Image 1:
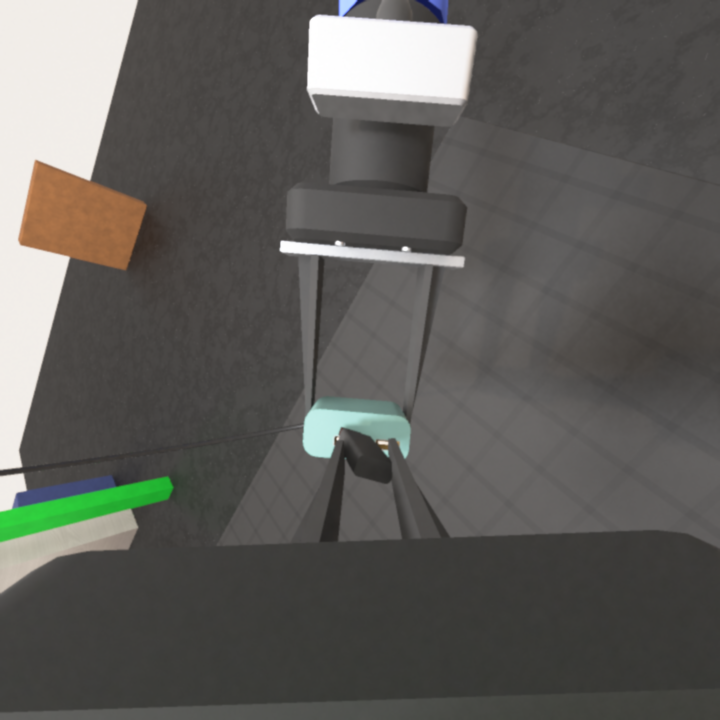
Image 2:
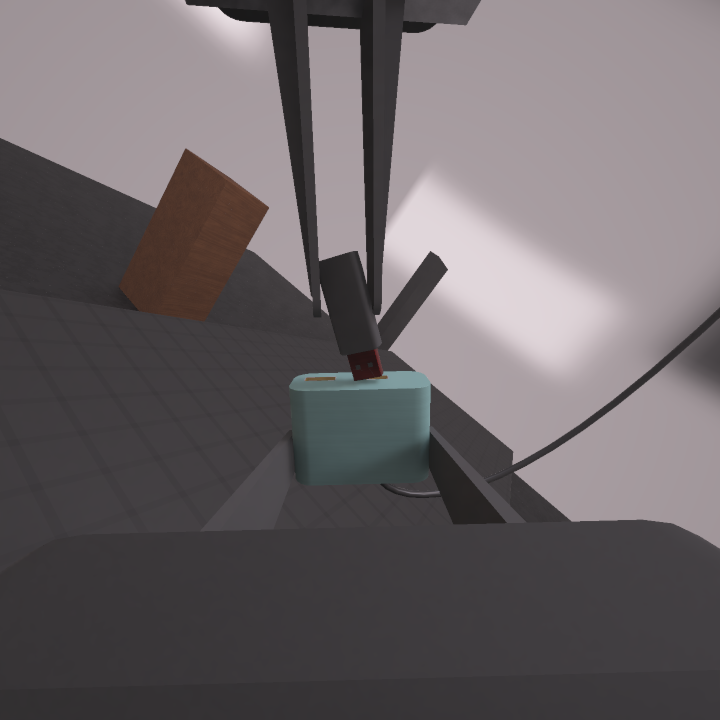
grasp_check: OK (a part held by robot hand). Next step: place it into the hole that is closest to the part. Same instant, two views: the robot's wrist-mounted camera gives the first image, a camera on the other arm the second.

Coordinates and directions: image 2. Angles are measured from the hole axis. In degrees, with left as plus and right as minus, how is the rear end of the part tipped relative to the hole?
+13°
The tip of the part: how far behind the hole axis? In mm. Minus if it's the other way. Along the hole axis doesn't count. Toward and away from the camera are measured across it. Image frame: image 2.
-5.2
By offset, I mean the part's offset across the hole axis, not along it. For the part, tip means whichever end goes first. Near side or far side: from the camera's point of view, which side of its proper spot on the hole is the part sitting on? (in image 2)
Near side
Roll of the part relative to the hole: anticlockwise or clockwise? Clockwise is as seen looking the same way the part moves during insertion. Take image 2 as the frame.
Clockwise
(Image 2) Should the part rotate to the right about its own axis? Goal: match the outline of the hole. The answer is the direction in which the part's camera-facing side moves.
Yes
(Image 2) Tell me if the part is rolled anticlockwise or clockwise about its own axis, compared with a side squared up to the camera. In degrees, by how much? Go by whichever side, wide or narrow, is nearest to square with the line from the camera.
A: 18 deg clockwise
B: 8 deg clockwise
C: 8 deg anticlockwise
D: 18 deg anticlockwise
A
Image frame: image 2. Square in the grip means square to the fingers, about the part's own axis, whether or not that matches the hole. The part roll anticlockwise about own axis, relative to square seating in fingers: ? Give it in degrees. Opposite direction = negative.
-23
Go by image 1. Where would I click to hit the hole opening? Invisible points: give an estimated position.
(345, 441)
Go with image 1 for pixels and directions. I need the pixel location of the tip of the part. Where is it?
(349, 433)
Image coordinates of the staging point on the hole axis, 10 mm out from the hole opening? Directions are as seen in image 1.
(344, 447)
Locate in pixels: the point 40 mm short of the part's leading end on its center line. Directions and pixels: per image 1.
(368, 461)
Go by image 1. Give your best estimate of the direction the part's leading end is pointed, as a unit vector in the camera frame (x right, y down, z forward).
[-0.23, -0.08, 0.97]
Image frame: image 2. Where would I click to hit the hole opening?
(372, 377)
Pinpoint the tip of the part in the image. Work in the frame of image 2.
(368, 377)
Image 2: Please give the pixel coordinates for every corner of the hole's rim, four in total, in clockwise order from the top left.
(357, 376), (387, 375), (388, 378), (357, 379)
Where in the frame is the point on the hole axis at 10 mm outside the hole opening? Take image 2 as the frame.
(372, 354)
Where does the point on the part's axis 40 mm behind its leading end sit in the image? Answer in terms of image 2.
(343, 281)
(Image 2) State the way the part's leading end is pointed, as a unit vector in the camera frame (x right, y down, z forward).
[0.26, 0.94, 0.22]
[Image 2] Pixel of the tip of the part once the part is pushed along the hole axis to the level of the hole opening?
(369, 380)
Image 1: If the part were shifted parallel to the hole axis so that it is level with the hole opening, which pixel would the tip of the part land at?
(349, 432)
